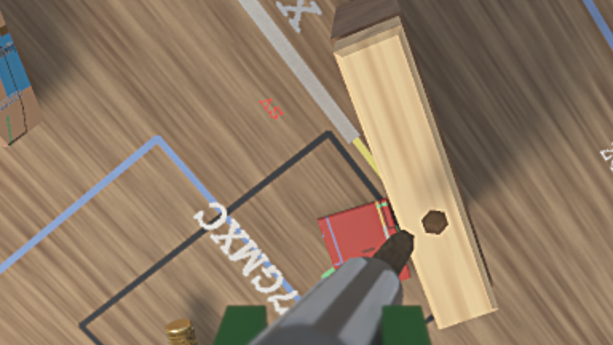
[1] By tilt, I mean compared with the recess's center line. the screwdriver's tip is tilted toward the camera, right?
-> no
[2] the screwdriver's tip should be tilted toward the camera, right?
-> yes
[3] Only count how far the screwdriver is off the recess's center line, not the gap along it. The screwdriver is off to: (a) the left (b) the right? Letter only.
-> a
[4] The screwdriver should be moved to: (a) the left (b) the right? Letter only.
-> b
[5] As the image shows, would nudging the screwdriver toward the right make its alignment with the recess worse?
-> No
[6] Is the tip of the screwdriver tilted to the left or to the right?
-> The tip is tilted to the right.
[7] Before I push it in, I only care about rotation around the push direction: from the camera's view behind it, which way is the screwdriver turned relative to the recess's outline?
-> Clockwise
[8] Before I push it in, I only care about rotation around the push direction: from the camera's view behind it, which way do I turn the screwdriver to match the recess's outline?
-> Counterclockwise
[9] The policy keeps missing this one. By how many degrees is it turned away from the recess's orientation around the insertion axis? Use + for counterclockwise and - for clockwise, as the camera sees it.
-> -21°
